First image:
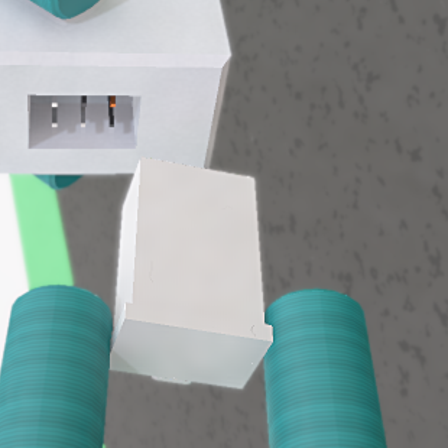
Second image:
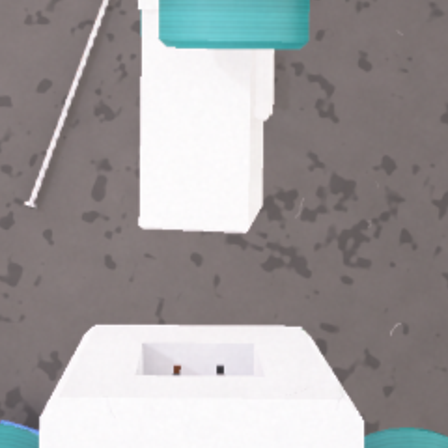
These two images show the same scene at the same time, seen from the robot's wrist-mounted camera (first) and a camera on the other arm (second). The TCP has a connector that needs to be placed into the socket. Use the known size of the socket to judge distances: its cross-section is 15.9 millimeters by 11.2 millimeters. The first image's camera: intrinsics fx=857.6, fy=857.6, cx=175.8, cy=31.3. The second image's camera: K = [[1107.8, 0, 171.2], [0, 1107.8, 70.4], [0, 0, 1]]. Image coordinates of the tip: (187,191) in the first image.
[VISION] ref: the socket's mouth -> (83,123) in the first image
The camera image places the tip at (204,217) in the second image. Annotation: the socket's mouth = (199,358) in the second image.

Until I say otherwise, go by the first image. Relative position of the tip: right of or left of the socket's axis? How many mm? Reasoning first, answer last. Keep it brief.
Tip at (187,191), socket at (83,123)
Gap along the axis ≈ 12.1 mm
Pushed straight in, it lands at (178,126)
Its miss has a component of 94.7 px right
Scale that way ≈ 6.88 px/mm
Offset = 94.7 / 6.88 = 13.8 mm
Final answer: right, 13.8 mm
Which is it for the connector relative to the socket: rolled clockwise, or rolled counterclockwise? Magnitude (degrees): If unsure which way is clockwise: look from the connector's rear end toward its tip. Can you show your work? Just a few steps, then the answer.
Across its tip, its midline runs from (131,180) to (242,200)
Matched to the socket, that would run from (130,186) to (244,195)
So it's rolled about 9° clockwise
Final answer: clockwise, 9 degrees
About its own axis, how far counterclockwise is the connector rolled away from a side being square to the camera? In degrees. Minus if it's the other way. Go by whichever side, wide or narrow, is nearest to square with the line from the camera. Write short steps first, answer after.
Across its tip, its midline runs from (131,180) to (242,200)
Square to the camera, that would run from (130,190) to (244,191)
So it's rolled about 15° clockwise
Final answer: -15
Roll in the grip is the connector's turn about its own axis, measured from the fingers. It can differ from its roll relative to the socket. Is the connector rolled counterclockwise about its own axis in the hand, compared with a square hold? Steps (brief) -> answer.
Across its tip, its midline runs from (131,180) to (242,200)
Square in the fingers, that would run from (130,190) to (244,191)
So it's rolled about 14° clockwise
Final answer: no
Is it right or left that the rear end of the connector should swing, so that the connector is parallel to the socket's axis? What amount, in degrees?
right, 6 degrees
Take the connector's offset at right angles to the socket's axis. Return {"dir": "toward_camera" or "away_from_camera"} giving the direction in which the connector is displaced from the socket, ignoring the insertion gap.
{"dir": "away_from_camera"}
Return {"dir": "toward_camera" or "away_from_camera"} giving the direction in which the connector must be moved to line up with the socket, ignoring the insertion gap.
{"dir": "toward_camera"}
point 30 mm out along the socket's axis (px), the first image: (86,308)
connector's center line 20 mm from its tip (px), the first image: (186,324)
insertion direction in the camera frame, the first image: [-0.09, -0.65, 0.76]
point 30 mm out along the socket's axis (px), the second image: (200,37)
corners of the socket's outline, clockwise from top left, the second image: (142,342), (254,343), (265,376), (135,375)
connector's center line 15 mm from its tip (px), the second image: (206,76)
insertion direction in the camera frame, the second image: [-0.01, 1.00, -0.07]
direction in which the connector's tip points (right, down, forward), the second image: [-0.01, 1.00, 0.04]
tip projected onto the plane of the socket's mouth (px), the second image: (203,332)
